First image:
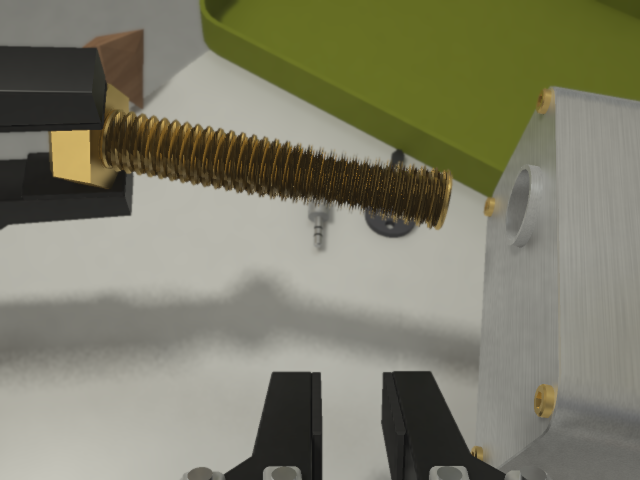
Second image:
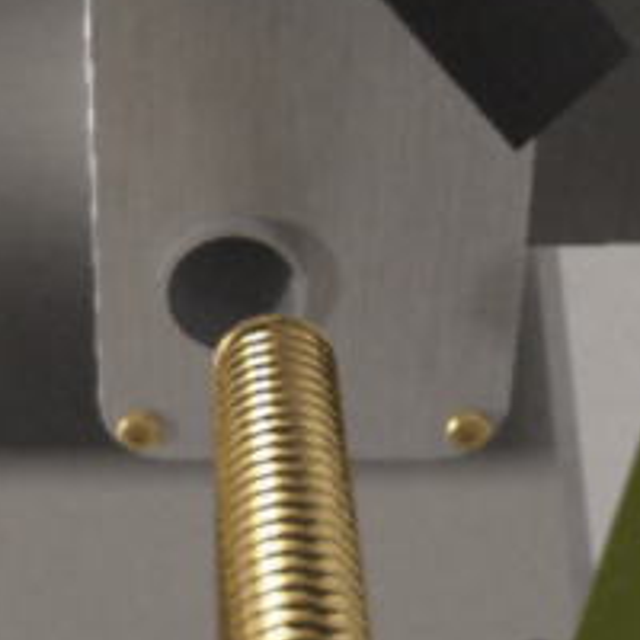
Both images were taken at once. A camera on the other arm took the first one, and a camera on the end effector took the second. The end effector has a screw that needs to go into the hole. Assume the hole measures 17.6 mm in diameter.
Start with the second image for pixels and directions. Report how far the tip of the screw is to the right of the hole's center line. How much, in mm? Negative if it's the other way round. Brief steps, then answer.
Tip at (274, 365), hole at (232, 294)
Gap along the axis ≈ 16.5 mm
Pushed straight in, it lands at (270, 301)
Its miss has a component of 37.0 px to the right
Scale that way ≈ 7.52 px/mm
Offset = 37.0 / 7.52 = 4.9 mm
=> 4.9
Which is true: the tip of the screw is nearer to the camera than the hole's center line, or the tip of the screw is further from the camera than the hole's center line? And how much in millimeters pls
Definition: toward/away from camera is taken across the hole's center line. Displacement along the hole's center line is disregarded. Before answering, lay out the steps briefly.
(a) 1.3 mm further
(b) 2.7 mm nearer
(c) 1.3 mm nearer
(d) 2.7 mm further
The second image: tip at (274, 365), hole at (232, 294)
The first image: tip at (445, 200), hole at (517, 204)
Let g be the gap along the axis, d the offset away from the second image's camera, and s the offset to the right in the second image
s ≈ 4.9 mm
In the second image it looks 9.0 mm out along the axis: 0.48 g + 0.88 d - 0.02 s = 9.0
In the first image it looks 17.1 mm out along the axis: 0.97 g + 0.16 d + 0.18 s = 17.1
Solving: g = 16.5 mm, d = 1.3 mm
=> a
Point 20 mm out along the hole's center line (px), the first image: (435, 189)
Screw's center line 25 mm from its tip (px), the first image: (347, 182)
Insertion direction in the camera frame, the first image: [0.98, 0.19, -0.04]
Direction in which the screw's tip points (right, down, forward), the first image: [0.98, 0.19, -0.04]
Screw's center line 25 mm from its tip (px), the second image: (282, 478)
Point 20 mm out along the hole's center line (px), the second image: (235, 372)
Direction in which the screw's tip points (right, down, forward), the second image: [0.00, -0.54, 0.84]
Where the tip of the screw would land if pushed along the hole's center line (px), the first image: (510, 212)
